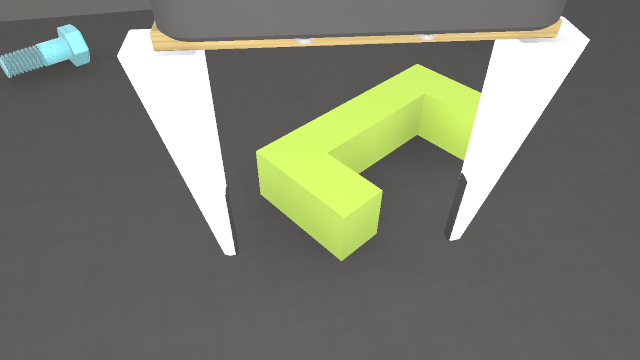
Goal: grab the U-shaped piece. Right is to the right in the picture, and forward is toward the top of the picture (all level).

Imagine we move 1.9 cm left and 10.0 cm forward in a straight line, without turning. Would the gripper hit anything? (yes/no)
yes
